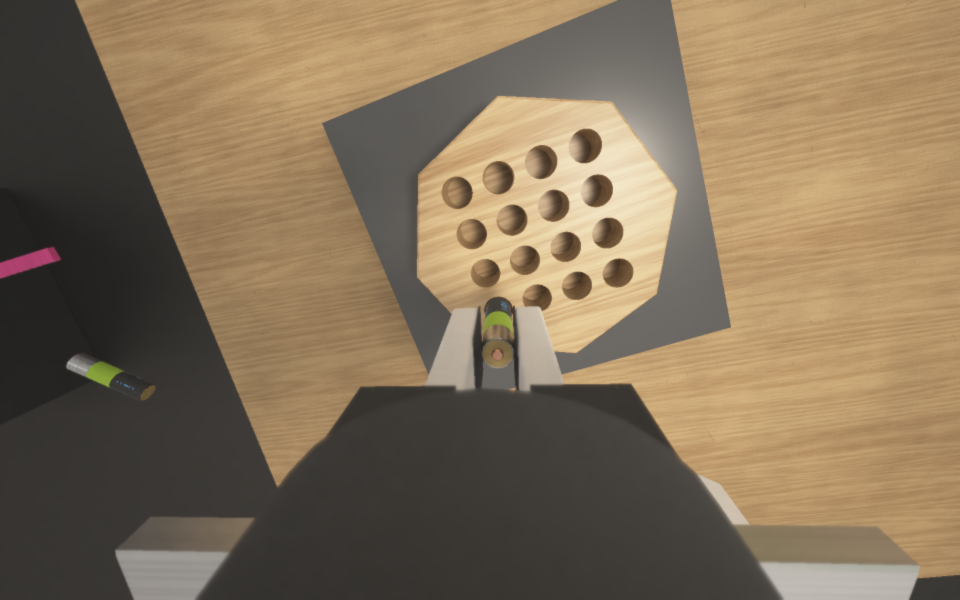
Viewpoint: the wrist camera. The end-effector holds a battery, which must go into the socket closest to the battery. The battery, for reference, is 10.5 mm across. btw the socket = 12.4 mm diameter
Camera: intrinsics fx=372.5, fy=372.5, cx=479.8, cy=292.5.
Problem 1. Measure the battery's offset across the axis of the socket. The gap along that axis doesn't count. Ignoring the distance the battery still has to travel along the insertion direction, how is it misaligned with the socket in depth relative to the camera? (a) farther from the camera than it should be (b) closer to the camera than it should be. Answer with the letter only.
b
